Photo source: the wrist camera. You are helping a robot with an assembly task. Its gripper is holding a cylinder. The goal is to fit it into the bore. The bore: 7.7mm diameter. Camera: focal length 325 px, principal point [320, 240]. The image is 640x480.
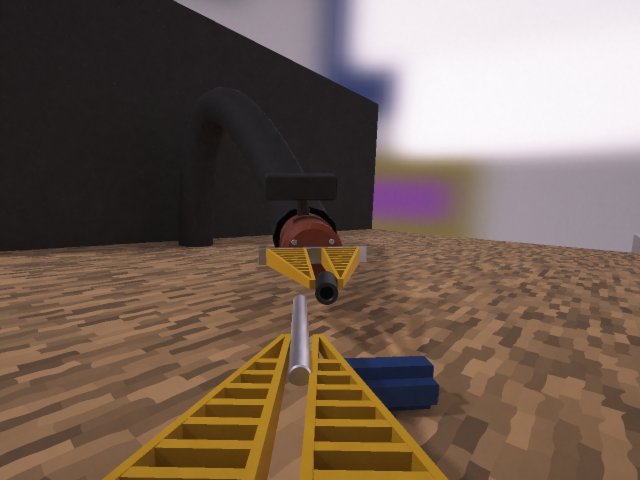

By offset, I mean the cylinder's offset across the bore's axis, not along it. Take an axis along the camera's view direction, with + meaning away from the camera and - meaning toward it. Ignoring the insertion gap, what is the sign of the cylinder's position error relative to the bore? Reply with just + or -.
-
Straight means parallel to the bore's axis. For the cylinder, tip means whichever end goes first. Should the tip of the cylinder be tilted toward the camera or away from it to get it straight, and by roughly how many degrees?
Toward the camera, 2°
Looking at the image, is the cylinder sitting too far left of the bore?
Yes
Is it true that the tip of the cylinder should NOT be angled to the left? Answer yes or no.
yes
